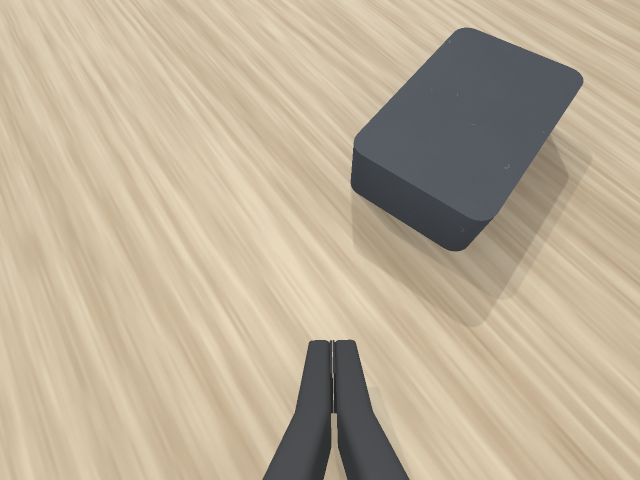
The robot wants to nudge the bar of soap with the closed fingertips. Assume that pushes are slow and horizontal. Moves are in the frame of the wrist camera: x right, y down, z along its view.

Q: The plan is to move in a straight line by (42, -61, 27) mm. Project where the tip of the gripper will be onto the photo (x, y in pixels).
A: (432, 184)

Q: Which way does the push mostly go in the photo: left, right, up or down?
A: up

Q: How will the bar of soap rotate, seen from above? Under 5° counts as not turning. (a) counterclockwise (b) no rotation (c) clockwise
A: b

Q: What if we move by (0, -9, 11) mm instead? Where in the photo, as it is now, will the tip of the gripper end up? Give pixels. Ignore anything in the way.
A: (331, 323)

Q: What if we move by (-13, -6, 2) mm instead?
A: (293, 338)
